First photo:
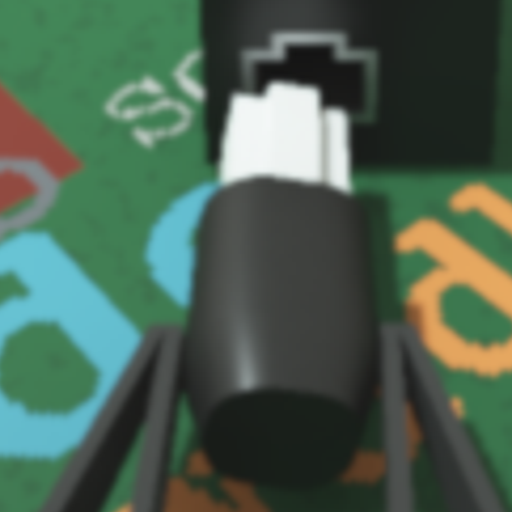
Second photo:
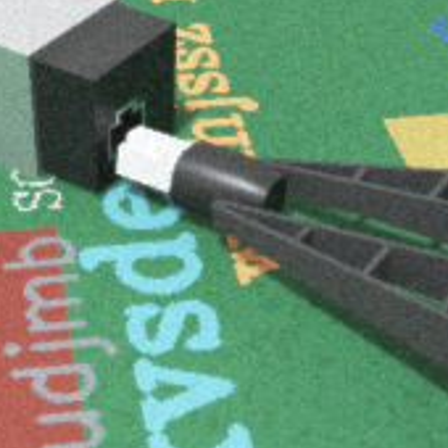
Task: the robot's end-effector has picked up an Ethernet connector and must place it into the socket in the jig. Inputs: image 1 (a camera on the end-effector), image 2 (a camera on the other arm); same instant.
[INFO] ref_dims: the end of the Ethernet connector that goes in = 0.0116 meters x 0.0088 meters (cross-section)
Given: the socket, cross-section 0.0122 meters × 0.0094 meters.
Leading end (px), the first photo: (283, 127)
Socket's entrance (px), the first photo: (309, 87)
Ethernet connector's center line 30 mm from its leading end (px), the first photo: (282, 365)
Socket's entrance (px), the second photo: (126, 131)
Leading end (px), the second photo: (131, 151)
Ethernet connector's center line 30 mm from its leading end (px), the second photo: (246, 193)
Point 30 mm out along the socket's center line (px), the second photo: (238, 174)
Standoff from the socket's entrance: 3 mm
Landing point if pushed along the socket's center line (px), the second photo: (119, 147)
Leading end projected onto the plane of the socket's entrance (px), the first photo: (284, 108)

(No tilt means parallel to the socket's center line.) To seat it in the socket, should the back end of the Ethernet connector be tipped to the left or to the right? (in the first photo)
left

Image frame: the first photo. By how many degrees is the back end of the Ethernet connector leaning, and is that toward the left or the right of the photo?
2°, toward the right.

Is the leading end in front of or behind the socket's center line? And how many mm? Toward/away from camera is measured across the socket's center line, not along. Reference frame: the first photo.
Behind, 3 mm

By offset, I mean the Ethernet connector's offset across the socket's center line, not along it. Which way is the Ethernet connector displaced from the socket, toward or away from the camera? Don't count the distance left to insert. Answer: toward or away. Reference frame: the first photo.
away

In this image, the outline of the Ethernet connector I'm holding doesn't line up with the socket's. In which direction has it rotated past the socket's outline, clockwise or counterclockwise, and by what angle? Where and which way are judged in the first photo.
Clockwise, 12°.

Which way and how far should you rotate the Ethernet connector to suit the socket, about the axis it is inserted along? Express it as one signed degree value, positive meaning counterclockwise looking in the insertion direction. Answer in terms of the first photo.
+12°

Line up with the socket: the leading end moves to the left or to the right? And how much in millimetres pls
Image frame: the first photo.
Right, 3 mm

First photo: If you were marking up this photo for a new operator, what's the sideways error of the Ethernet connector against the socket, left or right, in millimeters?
Left, 3 mm
